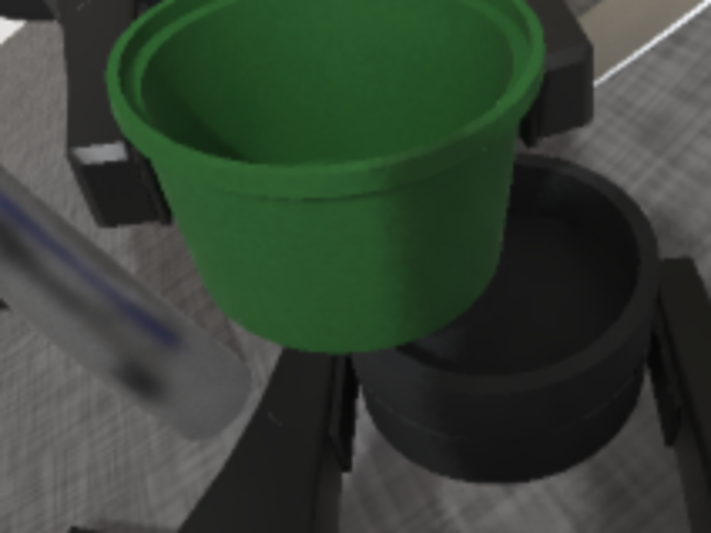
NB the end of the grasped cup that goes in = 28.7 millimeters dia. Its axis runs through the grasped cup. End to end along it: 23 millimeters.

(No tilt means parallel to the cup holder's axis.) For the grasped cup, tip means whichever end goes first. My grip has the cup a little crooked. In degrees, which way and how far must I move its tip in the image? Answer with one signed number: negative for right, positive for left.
-3°
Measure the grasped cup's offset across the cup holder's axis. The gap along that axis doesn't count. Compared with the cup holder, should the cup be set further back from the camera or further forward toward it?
Further back
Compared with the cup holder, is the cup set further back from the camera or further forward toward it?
Further forward
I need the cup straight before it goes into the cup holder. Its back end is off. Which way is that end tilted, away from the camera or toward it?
Away from the camera.
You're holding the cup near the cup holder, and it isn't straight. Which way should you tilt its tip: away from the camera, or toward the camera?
away
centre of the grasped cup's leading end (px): (348, 243)
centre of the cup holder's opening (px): (495, 259)
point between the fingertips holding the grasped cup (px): (344, 155)
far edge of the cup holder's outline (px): (473, 166)
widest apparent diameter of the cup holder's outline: 288 px
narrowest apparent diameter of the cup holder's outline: 209 px
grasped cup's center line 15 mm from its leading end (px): (332, 119)
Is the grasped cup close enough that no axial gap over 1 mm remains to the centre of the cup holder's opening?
no
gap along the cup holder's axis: 11 mm
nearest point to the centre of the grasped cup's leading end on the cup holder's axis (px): (490, 191)
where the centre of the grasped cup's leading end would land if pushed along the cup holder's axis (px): (364, 309)
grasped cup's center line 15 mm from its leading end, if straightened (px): (323, 131)
